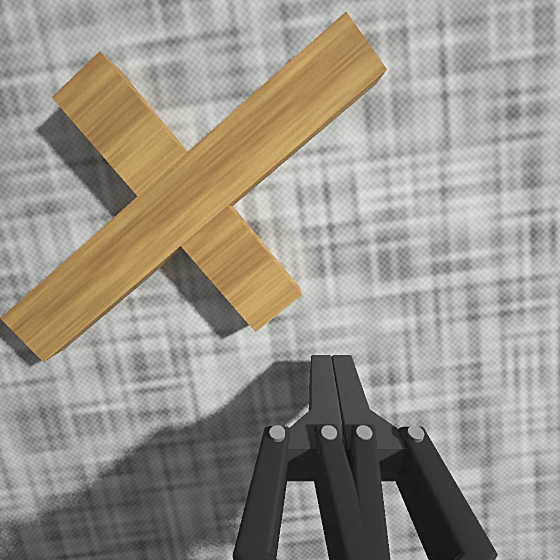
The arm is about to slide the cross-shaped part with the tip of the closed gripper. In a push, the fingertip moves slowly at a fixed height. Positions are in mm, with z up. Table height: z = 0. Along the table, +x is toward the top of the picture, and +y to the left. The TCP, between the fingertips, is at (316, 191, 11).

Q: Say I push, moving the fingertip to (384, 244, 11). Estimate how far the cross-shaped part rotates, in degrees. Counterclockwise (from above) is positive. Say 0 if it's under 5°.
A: 0

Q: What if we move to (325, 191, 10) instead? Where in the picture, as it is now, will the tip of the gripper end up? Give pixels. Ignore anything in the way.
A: (330, 347)
